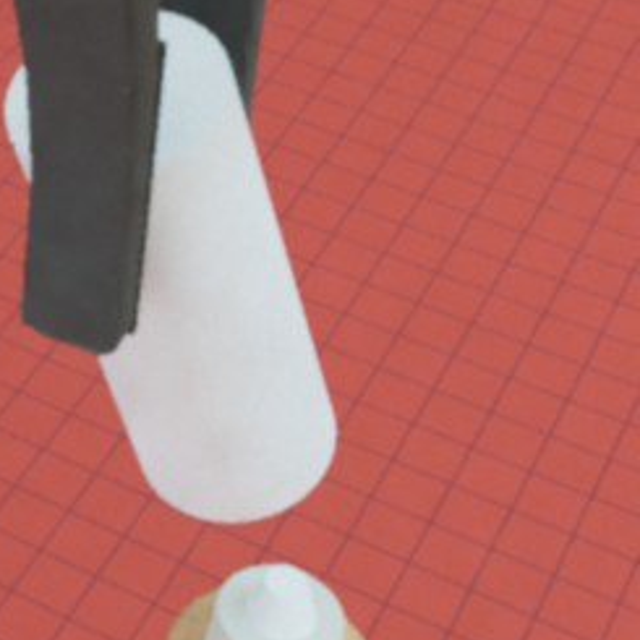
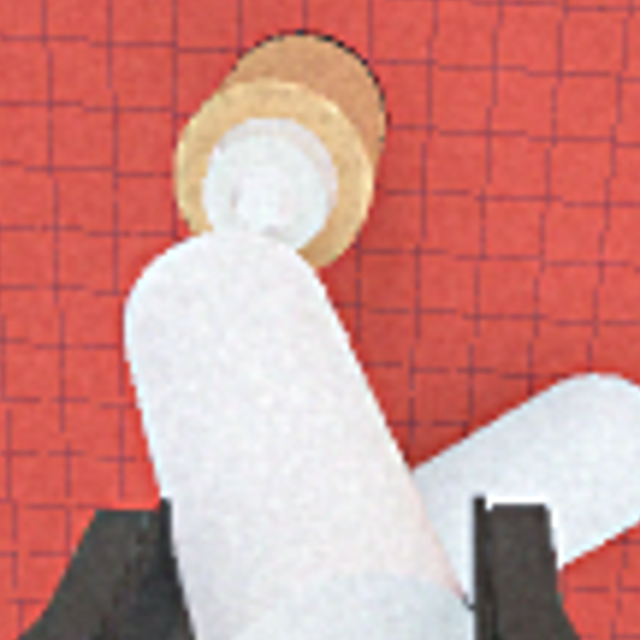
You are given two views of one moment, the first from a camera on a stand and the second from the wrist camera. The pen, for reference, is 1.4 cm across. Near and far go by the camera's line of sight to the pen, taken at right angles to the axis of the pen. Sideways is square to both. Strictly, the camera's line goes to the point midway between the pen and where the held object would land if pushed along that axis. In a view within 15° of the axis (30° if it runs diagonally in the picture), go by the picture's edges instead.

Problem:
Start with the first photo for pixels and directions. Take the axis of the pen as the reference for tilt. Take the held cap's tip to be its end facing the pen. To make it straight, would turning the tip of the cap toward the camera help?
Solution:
Yes

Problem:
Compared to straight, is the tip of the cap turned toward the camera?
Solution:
No

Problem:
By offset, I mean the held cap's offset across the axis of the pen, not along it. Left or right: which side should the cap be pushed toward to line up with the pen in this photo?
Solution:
right

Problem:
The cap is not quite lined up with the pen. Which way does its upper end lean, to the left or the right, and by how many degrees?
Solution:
To the left, 15°

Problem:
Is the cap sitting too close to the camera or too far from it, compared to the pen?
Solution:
Too far

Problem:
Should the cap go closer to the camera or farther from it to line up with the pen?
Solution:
Closer

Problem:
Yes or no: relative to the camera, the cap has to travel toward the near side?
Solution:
Yes
